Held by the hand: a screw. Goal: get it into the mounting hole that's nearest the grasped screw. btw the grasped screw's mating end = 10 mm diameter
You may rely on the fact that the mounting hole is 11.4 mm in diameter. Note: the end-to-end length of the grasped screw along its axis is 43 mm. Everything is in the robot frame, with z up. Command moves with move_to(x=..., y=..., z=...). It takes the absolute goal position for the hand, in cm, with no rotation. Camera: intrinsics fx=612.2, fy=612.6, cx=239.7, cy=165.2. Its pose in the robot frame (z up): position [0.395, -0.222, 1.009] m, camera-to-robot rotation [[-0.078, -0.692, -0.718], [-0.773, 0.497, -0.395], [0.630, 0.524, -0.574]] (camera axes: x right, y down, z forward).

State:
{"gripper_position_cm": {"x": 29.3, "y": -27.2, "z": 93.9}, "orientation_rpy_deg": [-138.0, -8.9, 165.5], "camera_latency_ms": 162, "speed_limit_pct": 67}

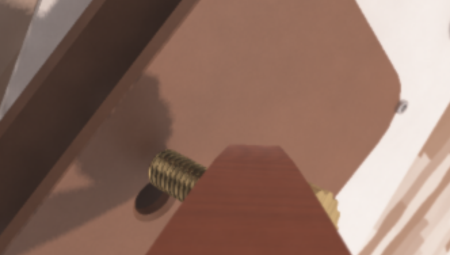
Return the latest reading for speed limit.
67%
